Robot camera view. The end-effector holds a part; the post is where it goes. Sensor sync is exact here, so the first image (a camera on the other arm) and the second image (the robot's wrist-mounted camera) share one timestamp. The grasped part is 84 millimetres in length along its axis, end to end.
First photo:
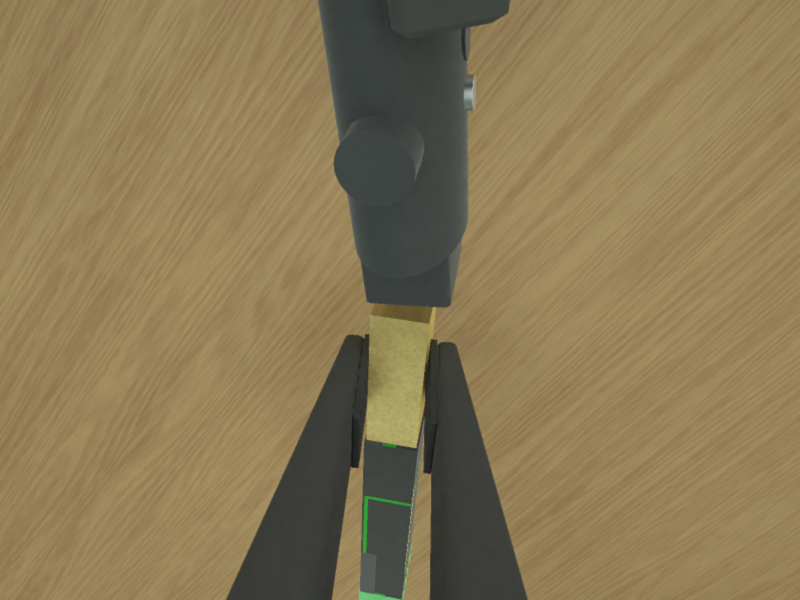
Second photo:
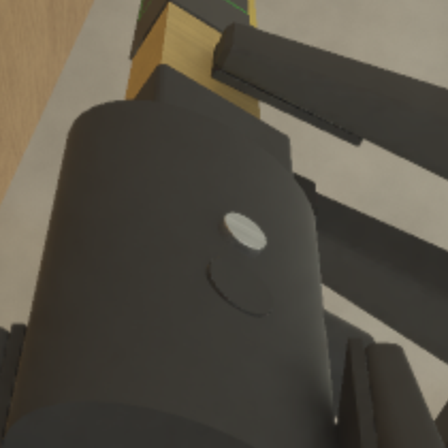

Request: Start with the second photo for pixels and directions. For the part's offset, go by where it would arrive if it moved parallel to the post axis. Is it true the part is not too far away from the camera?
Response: Yes

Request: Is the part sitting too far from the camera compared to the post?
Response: No

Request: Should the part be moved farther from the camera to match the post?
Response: Yes

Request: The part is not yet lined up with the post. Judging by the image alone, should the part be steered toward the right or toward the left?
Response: Toward the left

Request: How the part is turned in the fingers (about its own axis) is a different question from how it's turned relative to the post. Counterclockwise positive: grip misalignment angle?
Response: -31°

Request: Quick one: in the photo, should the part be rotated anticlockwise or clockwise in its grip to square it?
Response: It should be rotated anticlockwise in its grip.

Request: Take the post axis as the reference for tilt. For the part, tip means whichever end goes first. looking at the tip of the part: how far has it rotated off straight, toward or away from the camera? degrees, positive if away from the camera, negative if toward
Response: -8°
